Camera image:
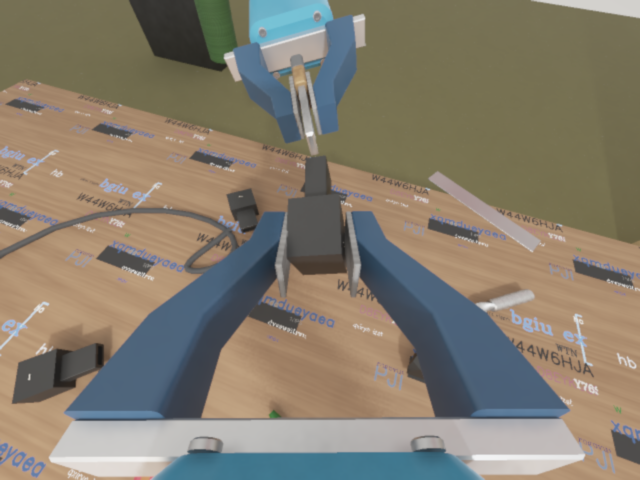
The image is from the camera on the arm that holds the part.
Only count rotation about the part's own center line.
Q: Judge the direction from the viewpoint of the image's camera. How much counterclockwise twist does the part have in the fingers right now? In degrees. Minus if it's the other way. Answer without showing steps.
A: +9.6
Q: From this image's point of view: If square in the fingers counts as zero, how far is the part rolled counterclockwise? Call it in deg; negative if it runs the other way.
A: +9.6
